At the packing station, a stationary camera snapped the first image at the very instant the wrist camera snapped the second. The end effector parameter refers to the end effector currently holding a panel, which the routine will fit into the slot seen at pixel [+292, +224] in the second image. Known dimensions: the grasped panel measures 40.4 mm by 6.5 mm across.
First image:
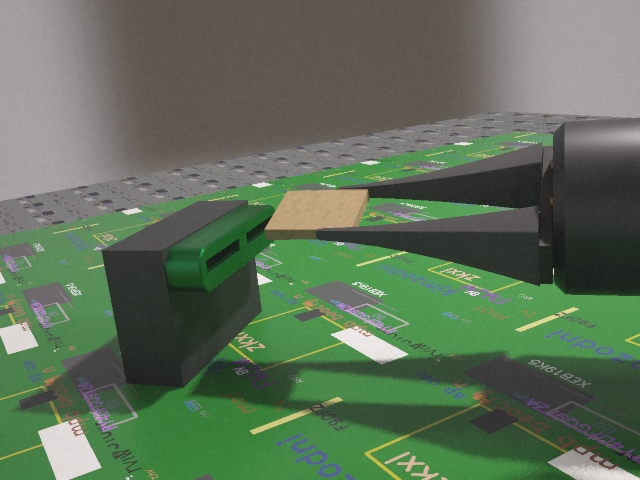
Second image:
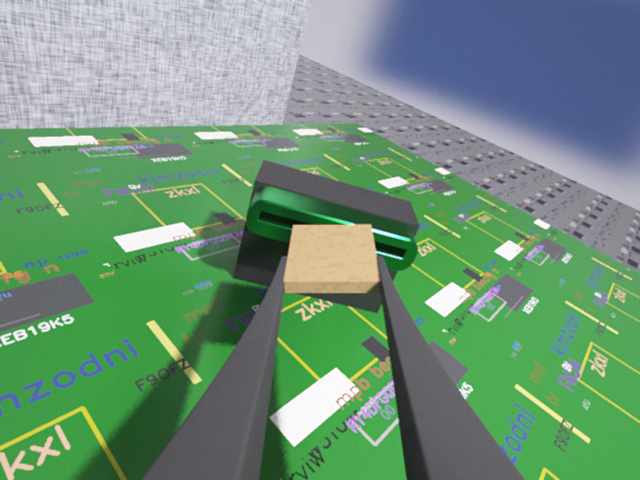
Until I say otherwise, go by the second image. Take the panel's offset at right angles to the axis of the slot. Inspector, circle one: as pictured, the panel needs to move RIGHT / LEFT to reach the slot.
Left
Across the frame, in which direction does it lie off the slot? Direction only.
right
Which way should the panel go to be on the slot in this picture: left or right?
left
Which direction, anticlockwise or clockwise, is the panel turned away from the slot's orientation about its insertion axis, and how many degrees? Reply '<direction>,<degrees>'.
anticlockwise,17
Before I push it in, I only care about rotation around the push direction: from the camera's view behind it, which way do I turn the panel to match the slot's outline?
Clockwise
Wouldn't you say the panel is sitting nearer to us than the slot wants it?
Yes
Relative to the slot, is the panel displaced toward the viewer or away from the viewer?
Toward the viewer
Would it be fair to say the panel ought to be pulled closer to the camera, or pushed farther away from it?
pushed
